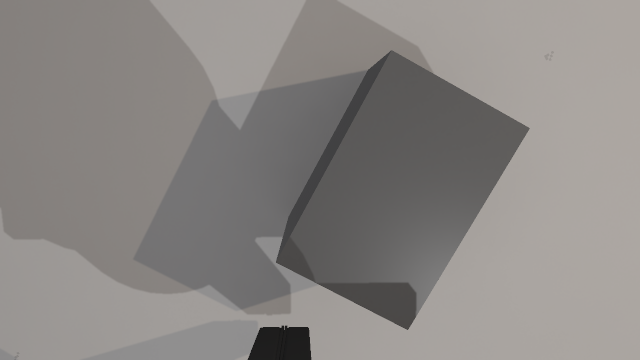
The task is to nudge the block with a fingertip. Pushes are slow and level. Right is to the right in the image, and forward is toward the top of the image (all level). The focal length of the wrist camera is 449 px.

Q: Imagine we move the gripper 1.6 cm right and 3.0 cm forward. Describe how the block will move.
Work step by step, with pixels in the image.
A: The push goes from [284, 342] to [342, 242].
In the image, it goes mostly up.
The center of mass is at [385, 181]. Projected to the push's height, it's at [381, 177].
The push's line passes through the center of mass.
Pushing up, through the center of mass, slides it with almost no turn.
Answer: It slides along with almost no turn.
